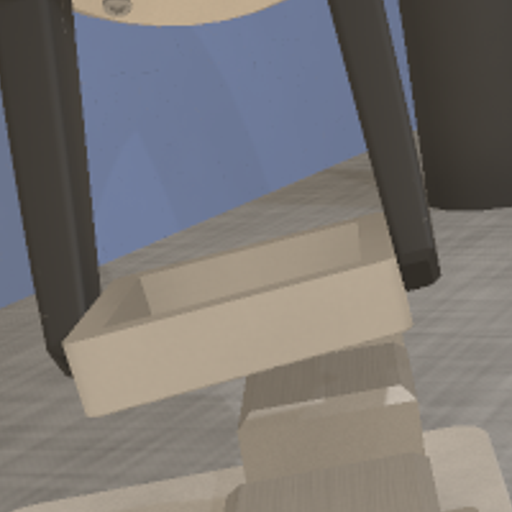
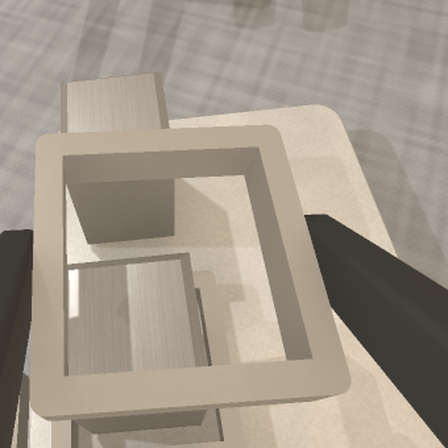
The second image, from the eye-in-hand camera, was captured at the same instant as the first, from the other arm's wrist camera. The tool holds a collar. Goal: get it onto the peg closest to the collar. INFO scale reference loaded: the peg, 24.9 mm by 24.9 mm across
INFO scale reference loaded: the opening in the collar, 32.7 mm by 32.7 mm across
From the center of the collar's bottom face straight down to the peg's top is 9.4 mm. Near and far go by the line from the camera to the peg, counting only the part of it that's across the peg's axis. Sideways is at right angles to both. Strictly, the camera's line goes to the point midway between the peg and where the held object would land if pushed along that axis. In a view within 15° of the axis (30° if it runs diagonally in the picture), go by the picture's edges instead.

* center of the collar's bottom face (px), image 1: (263, 335)
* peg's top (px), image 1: (326, 374)
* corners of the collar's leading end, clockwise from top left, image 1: (133, 339), (399, 269), (414, 329), (84, 421)
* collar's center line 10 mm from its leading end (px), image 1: (243, 269)
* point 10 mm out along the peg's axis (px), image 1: (316, 312)
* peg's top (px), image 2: (128, 322)
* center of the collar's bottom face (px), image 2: (166, 267)
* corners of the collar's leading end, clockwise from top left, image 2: (42, 163), (262, 153), (325, 400), (37, 422)
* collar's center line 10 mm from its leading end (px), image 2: (174, 246)
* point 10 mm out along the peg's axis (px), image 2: (123, 305)
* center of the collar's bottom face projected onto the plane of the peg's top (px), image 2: (167, 286)
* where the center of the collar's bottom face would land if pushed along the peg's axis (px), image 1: (273, 395)
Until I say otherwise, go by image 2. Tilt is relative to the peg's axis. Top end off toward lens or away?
toward
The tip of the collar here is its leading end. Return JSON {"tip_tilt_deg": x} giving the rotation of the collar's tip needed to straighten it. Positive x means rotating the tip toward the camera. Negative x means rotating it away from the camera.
{"tip_tilt_deg": 3.4}
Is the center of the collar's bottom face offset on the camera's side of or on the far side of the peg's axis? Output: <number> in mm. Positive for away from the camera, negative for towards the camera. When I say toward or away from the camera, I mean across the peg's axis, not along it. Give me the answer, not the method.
5.3
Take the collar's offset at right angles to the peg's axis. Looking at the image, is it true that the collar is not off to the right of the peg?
No
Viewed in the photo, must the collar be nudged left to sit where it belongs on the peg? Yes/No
Yes
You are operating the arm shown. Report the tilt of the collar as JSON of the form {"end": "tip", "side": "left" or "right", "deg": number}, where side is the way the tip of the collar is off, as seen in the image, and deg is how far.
{"end": "tip", "side": "left", "deg": 6.6}
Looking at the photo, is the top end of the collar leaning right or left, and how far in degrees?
Right, 6.6°
